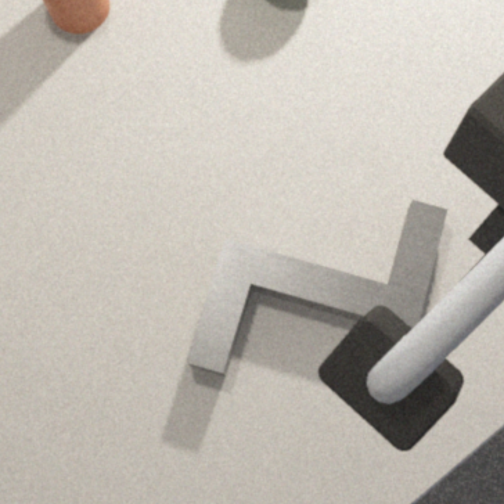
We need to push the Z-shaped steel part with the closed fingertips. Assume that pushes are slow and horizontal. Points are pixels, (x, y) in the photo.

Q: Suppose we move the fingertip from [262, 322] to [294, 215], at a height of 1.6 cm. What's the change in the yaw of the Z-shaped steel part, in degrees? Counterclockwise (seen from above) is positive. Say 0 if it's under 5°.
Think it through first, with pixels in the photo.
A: In the photo, it goes mostly up.
The center of mass is at [319, 288].
The push's line passes left of the center of mass.
Pushing up, left of the center of mass, turns it clockwise.
Answer: -38
